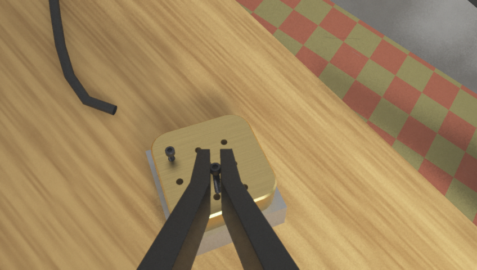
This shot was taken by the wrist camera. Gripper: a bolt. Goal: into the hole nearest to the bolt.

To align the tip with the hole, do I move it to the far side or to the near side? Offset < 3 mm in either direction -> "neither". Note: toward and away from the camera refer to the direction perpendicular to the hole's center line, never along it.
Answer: neither

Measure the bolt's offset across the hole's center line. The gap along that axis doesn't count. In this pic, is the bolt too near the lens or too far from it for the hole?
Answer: Too near

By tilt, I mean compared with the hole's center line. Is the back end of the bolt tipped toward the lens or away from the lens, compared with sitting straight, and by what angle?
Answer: Away from the lens, 3°

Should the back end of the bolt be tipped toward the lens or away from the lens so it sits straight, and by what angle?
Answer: Toward the lens, 3°
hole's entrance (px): (216, 196)
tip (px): (218, 190)
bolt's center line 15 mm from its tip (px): (215, 172)
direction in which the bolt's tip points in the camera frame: [0.02, 0.62, 0.78]
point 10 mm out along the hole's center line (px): (216, 186)
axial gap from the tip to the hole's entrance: 9.8 mm
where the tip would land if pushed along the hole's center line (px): (218, 200)
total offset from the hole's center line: 2.0 mm
